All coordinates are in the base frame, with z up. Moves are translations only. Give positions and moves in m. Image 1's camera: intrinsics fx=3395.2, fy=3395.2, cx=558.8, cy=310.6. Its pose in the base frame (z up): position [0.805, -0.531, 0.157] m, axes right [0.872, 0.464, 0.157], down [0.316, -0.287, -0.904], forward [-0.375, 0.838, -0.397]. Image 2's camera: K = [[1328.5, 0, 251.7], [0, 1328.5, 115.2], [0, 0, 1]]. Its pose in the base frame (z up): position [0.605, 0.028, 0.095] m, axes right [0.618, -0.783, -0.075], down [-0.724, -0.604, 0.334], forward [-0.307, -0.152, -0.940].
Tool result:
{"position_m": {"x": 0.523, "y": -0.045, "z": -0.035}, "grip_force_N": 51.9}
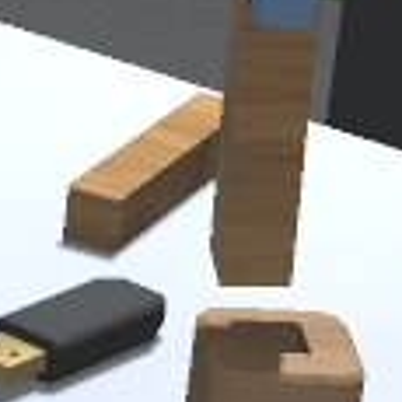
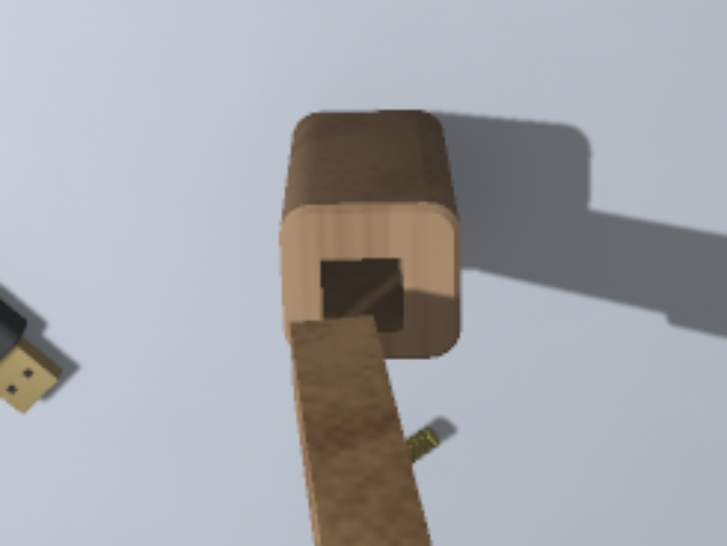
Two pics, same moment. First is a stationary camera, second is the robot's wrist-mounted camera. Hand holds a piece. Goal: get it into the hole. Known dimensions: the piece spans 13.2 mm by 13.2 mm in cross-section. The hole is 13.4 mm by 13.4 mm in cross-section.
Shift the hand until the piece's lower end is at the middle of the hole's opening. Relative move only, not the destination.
{"x": 0.006, "y": -0.001, "z": -0.011}

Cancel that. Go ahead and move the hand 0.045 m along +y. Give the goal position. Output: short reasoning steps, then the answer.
Now at {"x": 0.523, "y": -0.045, "z": -0.035}
Move by {"x": 0.000, "y": 0.045, "z": 0.000}
x: 0.523 + 0.000 = 0.523
y: -0.045 + 0.045 = 0.000
z: -0.035 + 0.000 = -0.035
Answer: {"x": 0.523, "y": 0.000, "z": -0.035}
